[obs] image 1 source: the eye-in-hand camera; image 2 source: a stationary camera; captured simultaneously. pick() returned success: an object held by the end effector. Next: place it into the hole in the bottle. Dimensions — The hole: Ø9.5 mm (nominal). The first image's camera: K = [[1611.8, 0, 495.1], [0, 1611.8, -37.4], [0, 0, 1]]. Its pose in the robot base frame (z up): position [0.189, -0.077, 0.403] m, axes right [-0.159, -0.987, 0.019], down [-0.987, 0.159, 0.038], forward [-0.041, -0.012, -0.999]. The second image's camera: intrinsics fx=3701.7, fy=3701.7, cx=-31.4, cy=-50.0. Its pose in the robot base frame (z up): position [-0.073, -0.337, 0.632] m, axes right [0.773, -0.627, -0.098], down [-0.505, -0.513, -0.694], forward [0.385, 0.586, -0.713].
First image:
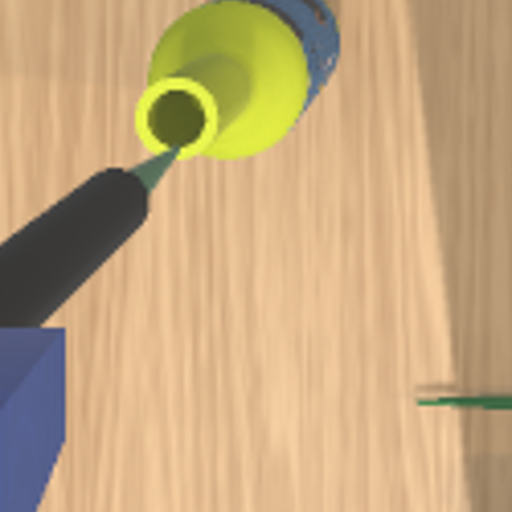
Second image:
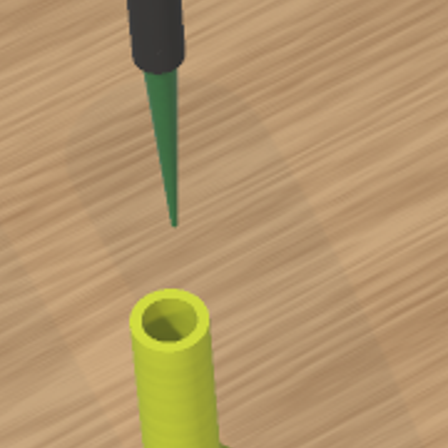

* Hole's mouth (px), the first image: (176,118)
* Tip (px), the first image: (176,149)
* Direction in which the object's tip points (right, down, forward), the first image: [-0.02, -0.04, 1.00]
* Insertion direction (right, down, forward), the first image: [-0.02, -0.04, 1.00]
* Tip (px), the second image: (174,224)
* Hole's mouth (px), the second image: (169,320)
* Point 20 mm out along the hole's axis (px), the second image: (162,244)
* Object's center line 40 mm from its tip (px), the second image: (159,57)
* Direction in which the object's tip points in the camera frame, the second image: [0.10, 0.69, 0.71]
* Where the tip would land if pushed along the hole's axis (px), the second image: (185,342)
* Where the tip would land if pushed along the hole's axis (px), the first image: (210,120)
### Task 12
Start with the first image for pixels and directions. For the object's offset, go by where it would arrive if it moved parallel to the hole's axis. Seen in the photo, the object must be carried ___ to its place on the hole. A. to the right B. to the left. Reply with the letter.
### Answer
B
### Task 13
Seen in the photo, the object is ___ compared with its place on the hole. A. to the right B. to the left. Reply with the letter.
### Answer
A
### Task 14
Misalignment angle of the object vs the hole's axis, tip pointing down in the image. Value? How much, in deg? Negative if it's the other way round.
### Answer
0.0
